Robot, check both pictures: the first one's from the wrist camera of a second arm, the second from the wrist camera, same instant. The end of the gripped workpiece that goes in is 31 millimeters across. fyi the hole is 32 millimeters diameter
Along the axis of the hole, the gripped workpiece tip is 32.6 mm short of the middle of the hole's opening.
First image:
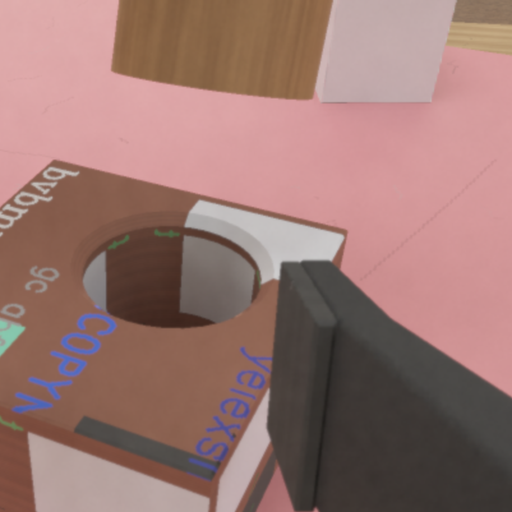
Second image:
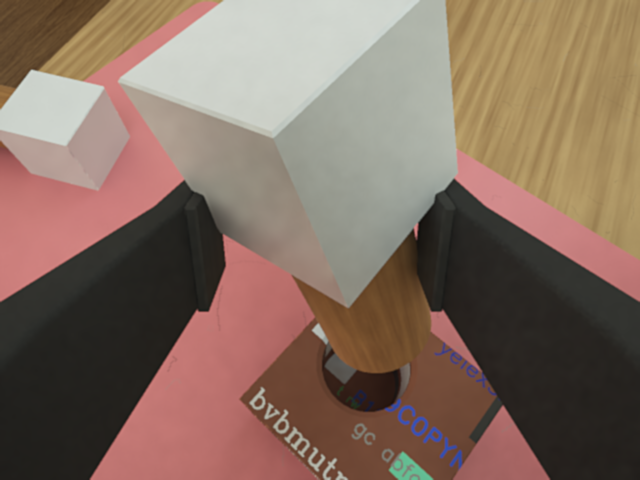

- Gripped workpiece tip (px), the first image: (211, 83)
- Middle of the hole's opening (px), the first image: (171, 264)
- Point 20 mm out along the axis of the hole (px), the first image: (176, 162)
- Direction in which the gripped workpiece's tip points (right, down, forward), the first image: [-0.12, 0.91, 0.39]
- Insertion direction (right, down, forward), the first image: [0.01, 0.74, 0.67]
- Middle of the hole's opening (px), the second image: (366, 363)
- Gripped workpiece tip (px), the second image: (378, 323)
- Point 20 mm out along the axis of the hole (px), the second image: (373, 350)
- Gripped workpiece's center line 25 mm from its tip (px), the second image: (361, 276)
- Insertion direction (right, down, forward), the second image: [-0.01, 0.45, 0.89]
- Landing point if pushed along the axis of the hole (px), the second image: (367, 350)
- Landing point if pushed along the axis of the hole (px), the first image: (198, 261)

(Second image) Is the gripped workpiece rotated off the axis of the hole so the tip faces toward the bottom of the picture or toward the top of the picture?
Down

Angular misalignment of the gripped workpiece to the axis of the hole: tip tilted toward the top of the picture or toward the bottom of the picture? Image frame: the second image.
Down

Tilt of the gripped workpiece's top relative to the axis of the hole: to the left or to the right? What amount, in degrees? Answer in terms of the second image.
Left, 16°

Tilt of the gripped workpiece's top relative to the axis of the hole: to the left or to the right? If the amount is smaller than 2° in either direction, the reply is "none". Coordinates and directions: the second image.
Left

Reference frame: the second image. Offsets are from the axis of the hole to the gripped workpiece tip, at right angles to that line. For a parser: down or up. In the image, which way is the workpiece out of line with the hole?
up

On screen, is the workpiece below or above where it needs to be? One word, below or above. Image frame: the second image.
above
